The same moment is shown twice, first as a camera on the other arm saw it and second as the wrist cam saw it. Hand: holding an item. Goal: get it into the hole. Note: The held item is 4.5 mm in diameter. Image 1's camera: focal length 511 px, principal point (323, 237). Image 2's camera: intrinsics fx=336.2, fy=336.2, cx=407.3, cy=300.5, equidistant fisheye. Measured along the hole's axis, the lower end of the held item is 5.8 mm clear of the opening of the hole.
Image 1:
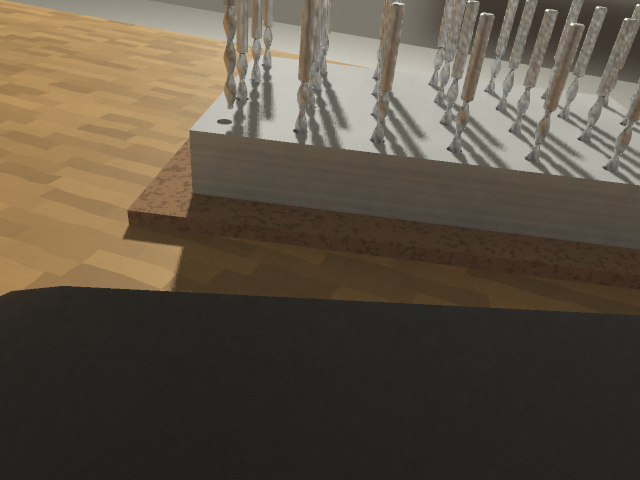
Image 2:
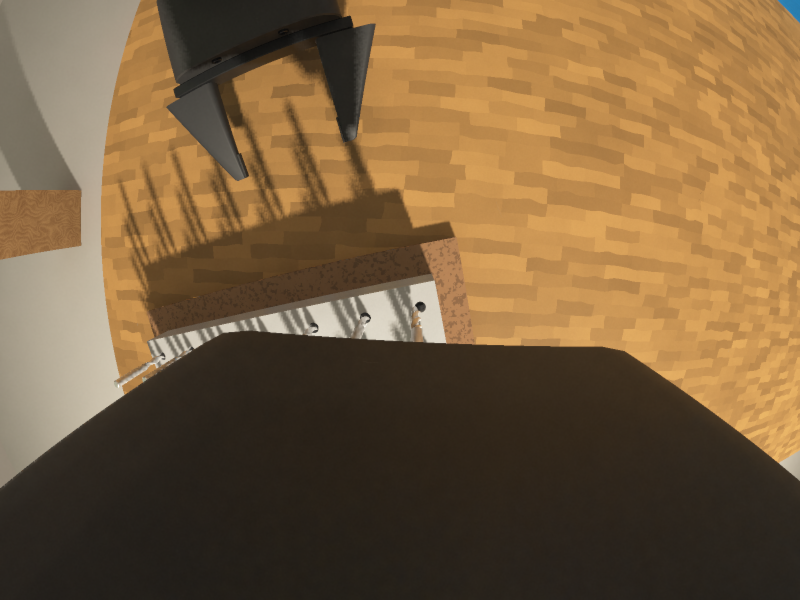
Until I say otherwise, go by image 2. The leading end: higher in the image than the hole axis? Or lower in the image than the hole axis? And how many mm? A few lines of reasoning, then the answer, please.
Leading end at (415, 310), hole at (420, 307)
Gap along the axis ≈ 5.8 mm
Pushed straight in, it lands at (415, 307)
Its miss has a component of 0.3 px down in the image
Scale that way ≈ 1.95 px/mm
Offset = 0.3 / 1.95 = 0.2 mm
Answer: 0.2 mm lower
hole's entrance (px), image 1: (224, 121)
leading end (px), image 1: (230, 107)
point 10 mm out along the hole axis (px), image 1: (224, 95)
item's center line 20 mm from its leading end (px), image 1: (230, 50)
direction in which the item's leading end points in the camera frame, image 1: [-0.09, 0.84, 0.54]
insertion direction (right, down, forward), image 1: [-0.09, 0.84, 0.54]
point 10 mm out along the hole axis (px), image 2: (420, 312)
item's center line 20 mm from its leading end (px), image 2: (416, 321)
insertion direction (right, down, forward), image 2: [0.01, -0.22, 0.98]
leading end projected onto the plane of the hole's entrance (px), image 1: (230, 122)
